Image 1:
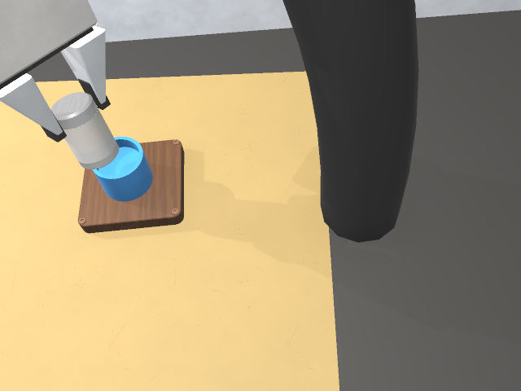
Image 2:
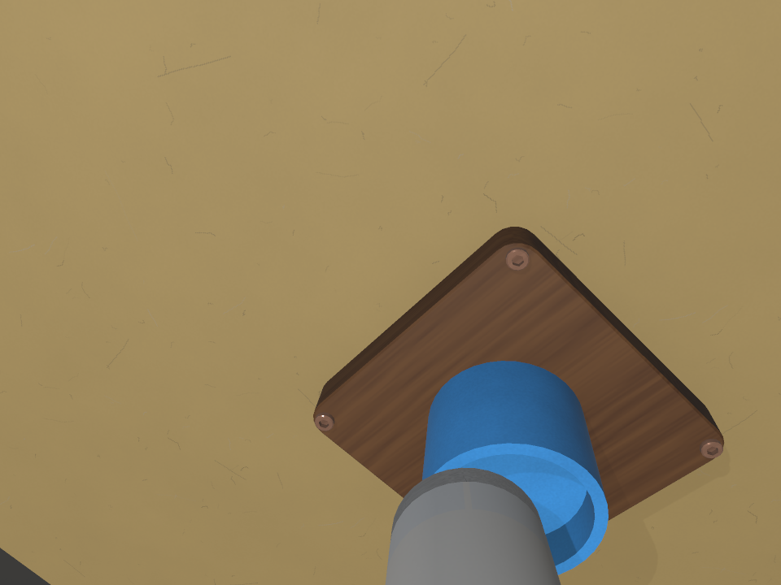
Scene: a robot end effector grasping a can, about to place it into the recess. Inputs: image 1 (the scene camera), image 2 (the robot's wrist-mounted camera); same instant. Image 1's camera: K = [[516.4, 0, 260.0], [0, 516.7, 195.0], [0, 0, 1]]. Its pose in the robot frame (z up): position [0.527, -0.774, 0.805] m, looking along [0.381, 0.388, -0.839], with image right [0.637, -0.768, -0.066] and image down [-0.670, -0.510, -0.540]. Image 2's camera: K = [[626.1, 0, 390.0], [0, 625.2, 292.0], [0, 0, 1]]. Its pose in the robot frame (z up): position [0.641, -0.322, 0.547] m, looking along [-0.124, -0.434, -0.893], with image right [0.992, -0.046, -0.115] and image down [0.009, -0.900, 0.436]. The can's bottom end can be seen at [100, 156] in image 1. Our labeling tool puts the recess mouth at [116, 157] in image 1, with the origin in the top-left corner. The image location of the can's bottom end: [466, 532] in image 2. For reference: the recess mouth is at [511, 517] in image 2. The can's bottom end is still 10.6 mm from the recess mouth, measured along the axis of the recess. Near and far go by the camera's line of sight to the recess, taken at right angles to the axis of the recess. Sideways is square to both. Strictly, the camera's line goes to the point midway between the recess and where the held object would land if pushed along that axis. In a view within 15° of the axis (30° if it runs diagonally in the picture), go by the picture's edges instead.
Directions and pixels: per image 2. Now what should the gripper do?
Tilt the can's tail end 4.0° to the left and 14.3° further from the camera, pivoting on its leading end. Move the can 12.2 mm to the right and 5.0 mm further from the camera. Then push it straight in.
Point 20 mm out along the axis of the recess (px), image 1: [110, 144]
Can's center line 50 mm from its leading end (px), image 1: [75, 114]
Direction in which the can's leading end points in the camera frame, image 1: [0.22, 0.69, 0.69]
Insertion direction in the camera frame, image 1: [0.07, 0.54, 0.84]
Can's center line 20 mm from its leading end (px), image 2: [471, 582]
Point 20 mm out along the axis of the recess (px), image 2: [516, 578]
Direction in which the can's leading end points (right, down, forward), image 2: [0.07, -0.20, 0.98]
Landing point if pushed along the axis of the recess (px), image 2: [466, 502]
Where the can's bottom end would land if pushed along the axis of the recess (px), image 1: [104, 163]
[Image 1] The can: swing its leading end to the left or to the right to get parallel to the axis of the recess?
Left
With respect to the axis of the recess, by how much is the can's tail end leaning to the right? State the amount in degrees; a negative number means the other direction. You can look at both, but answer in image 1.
-1.9
